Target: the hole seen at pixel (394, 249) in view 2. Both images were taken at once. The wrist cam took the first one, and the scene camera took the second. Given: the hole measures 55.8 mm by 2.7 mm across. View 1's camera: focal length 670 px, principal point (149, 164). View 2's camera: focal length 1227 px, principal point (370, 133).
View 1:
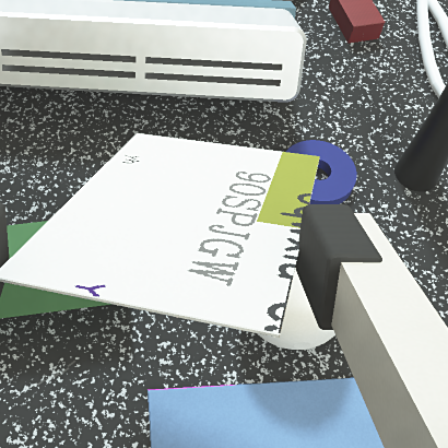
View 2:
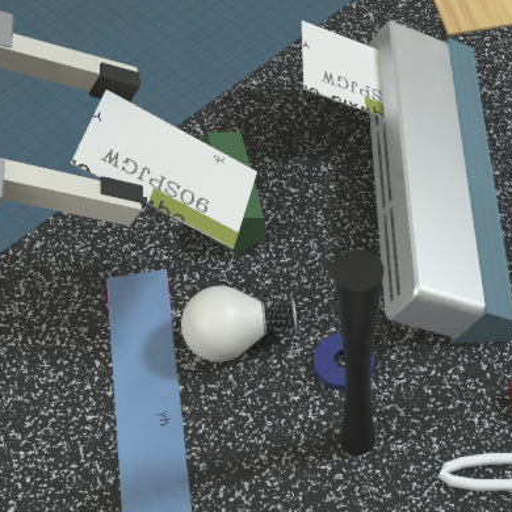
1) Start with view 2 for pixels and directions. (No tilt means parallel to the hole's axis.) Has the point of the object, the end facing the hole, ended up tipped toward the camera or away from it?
Toward the camera

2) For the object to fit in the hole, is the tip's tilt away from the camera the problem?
No

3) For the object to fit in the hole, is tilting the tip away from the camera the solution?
Yes

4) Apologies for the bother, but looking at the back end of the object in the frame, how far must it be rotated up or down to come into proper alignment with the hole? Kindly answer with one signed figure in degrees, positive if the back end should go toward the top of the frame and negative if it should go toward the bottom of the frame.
-11°

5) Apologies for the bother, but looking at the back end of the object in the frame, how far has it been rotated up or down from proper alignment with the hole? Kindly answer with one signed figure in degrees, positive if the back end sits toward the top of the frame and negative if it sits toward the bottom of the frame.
+11°

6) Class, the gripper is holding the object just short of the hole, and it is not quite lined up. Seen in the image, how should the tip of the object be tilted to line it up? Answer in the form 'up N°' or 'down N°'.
up 11°

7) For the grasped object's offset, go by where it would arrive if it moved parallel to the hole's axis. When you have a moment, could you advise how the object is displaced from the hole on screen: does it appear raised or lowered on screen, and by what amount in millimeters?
Lowered, 2 mm

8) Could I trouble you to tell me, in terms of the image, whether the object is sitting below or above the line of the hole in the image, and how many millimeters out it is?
Below, 2 mm
